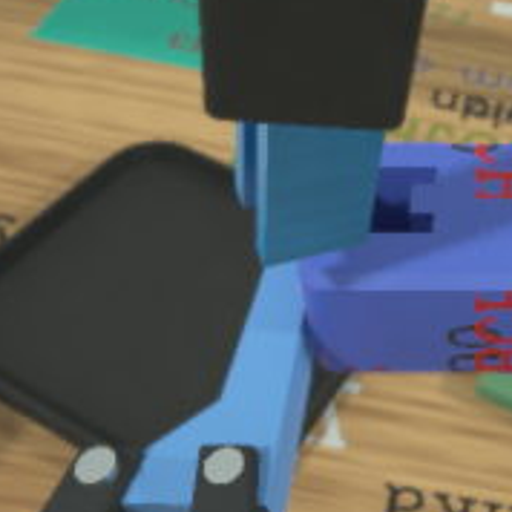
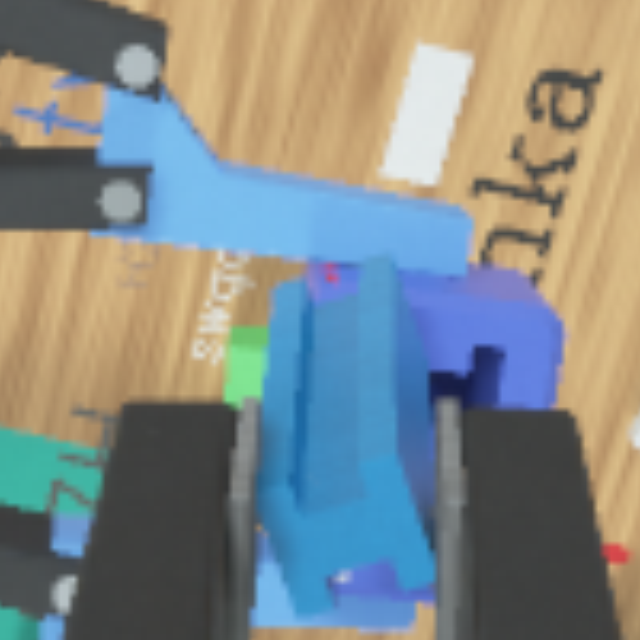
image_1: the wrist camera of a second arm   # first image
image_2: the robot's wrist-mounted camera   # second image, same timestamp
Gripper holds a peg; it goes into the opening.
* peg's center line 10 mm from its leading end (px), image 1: [305, 162]
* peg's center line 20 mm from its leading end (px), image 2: [349, 407]

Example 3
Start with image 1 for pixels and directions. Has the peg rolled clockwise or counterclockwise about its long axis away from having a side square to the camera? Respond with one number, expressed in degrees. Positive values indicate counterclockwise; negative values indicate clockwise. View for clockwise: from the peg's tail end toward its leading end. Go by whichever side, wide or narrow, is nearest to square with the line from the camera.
20
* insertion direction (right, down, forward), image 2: [-0.09, -0.17, 0.98]
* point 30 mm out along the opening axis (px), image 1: [370, 22]

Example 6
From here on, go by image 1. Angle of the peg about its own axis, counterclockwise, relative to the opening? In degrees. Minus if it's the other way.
26

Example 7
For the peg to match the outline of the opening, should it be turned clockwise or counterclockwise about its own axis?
clockwise
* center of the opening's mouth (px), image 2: [439, 398]

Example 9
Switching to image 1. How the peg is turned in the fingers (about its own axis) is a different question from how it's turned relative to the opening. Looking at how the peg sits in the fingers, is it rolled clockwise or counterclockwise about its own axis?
counterclockwise
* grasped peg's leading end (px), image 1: [301, 215]
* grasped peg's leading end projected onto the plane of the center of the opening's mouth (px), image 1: [311, 261]

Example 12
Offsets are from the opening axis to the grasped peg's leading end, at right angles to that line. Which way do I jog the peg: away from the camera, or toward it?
away

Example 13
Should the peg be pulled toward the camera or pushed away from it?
pushed
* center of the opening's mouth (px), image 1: [389, 198]

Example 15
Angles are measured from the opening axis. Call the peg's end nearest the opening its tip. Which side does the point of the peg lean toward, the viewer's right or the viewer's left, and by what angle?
The viewer's left, 10°

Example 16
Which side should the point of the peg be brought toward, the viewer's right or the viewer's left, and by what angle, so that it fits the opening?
The viewer's right, 10°
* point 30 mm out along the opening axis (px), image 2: [474, 481]
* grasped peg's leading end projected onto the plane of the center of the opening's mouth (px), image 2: [345, 303]
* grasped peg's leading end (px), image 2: [351, 322]
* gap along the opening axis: 8.9 mm

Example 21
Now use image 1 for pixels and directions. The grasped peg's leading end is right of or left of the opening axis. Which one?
left

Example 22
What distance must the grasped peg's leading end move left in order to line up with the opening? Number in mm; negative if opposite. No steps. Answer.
-11.9

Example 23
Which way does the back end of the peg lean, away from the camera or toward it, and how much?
Toward the camera, 6 degrees.
